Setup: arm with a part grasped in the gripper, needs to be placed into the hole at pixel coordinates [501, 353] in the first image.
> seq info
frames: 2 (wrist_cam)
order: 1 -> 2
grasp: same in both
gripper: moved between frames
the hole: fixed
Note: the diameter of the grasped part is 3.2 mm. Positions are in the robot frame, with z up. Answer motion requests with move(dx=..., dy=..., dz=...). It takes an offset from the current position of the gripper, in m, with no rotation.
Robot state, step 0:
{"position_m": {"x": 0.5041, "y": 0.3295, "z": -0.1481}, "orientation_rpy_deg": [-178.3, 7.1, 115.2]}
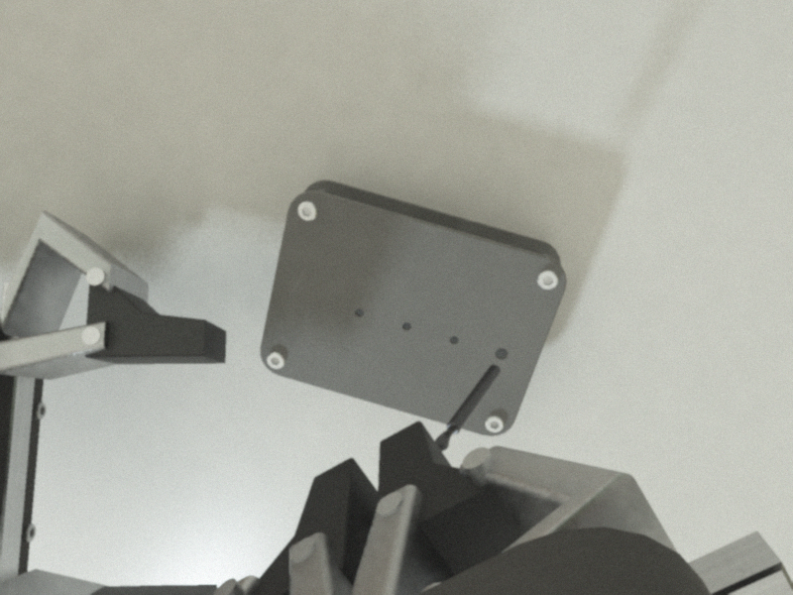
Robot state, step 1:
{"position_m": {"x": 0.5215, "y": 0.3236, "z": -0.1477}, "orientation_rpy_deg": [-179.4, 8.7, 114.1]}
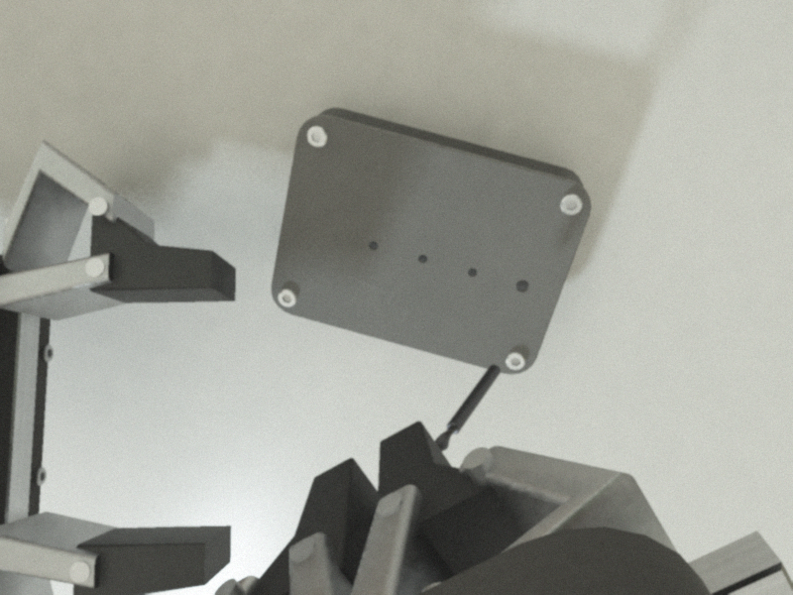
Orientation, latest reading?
[-179.4, 8.7, 114.1]
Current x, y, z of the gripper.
{"x": 0.5215, "y": 0.3236, "z": -0.1477}
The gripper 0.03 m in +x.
move(dx=0.0300, dy=0.0000, dz=0.0000)
